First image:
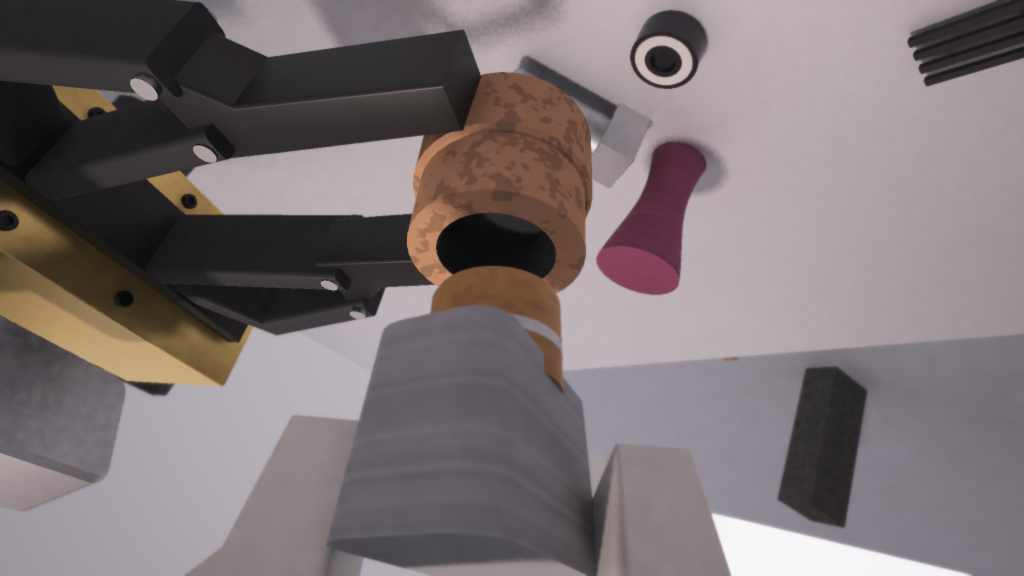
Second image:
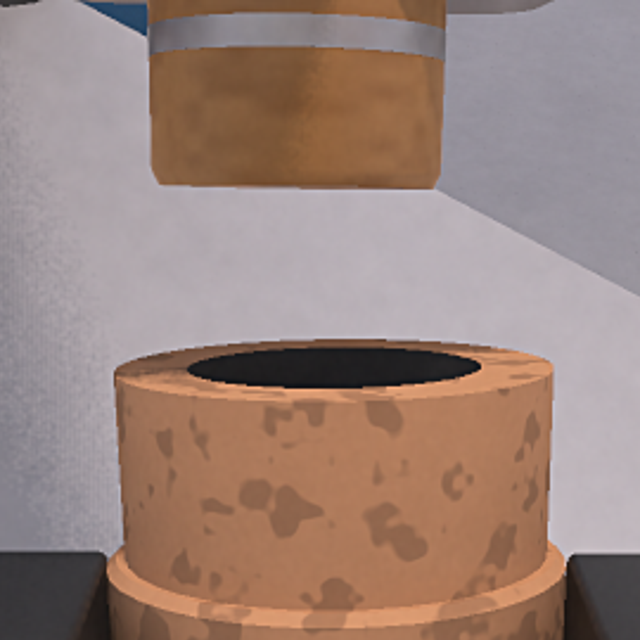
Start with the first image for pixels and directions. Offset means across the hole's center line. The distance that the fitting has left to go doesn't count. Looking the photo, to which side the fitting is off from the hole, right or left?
Right

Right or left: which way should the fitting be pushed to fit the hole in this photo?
It should be pushed to the left.

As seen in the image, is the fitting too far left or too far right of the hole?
Too far right

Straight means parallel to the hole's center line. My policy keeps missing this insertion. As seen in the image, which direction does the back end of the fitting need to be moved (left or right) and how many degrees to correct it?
Left, 3 degrees

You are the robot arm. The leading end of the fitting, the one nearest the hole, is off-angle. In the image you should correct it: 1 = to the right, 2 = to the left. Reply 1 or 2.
1

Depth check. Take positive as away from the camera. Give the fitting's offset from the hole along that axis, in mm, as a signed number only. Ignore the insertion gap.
-3

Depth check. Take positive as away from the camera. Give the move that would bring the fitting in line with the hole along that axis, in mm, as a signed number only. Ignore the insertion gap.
+3

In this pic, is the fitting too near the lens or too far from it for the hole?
Too near
